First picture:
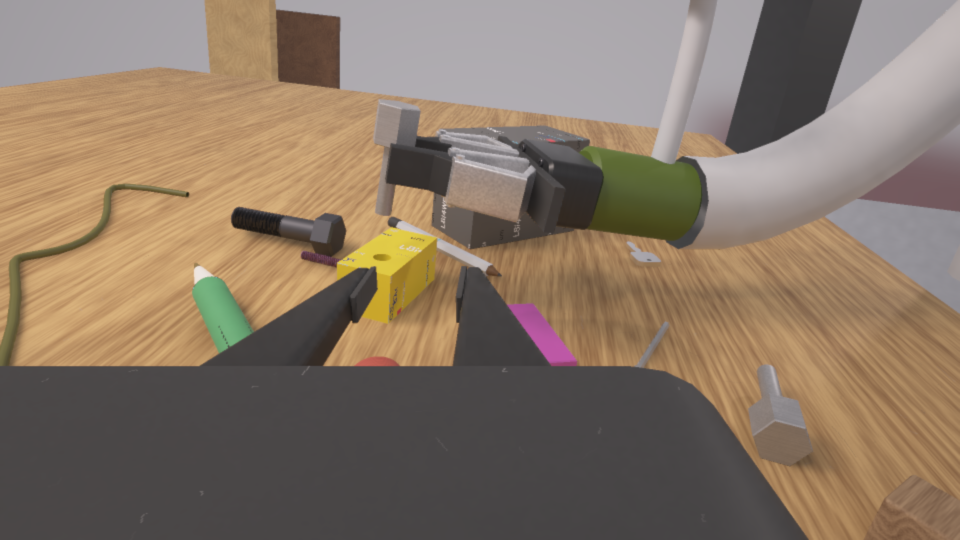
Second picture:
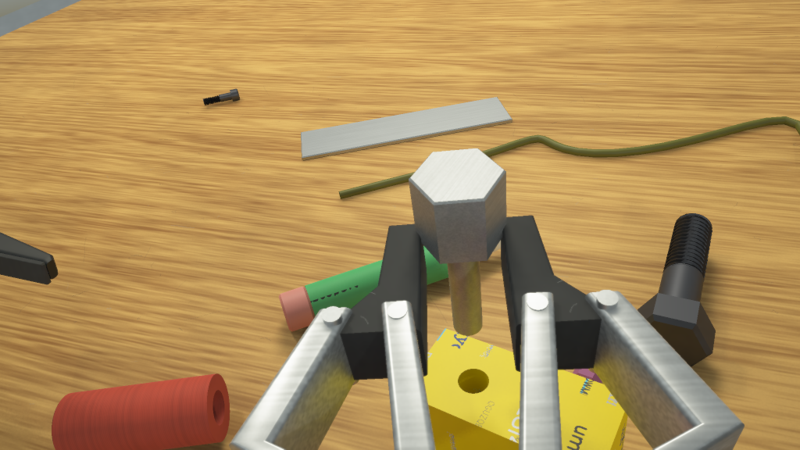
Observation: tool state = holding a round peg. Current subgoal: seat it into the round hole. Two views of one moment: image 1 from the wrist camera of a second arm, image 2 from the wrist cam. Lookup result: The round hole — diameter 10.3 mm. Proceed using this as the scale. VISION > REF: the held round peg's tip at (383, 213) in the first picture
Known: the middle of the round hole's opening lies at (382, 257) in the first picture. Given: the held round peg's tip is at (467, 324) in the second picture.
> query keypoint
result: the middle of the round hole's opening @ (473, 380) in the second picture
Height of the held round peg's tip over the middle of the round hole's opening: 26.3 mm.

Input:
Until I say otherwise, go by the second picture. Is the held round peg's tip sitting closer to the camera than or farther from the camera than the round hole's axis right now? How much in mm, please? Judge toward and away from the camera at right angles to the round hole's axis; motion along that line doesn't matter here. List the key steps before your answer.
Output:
The second picture: bottom at (467, 324), round hole at (473, 380)
The first picture: bottom at (383, 213), round hole at (382, 257)
Let g be the gap along the axis, d the offset away from the second picture's camera, and s the offset to the right in the second picture
s ≈ -0.3 mm
In the second picture it looks 16.9 mm out along the axis: 0.63 g + 0.78 d = 16.9
In the first picture it looks 24.0 mm out along the axis: 0.92 g - 0.03 d + 0.39 s = 24.0
Solving: g = 26.2 mm, d = 0.5 mm
Answer: farther, 0.5 mm
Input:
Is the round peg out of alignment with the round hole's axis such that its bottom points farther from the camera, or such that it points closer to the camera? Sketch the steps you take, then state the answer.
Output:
Bottom at (467, 324)
50 mm back along its center line: (458, 199)
If it were straight, that would be at (456, 187)
The difference has a component of 11.6 px closer to the camera
At about 2.19 px/mm, that's 11.6 / 2.19 = 5.3 mm
Its upper end leans asin(5.3 / 50) = 6° that way, so its bottom points farther from the camera
Answer: farther
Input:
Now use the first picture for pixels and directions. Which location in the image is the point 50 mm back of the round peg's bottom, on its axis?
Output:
(397, 120)
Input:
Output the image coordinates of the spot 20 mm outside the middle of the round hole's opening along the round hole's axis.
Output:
(383, 223)
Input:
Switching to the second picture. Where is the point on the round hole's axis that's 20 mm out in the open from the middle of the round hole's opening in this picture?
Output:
(470, 339)
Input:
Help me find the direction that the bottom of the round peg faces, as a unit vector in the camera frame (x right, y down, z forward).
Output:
[0.12, 0.73, 0.67]
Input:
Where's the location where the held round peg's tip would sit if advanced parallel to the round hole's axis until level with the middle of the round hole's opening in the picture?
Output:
(472, 379)
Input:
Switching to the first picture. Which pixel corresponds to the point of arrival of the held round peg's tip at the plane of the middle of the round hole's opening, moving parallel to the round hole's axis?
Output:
(381, 257)
